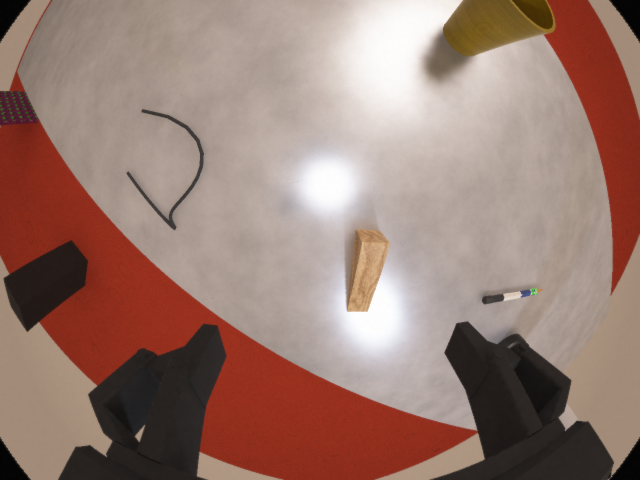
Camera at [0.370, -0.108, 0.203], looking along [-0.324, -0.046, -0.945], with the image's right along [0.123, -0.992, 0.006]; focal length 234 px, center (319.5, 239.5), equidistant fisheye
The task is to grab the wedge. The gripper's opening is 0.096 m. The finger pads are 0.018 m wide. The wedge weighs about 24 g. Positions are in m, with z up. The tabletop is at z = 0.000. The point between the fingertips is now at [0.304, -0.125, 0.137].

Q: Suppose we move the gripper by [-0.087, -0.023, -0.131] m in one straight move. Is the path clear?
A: Yes.
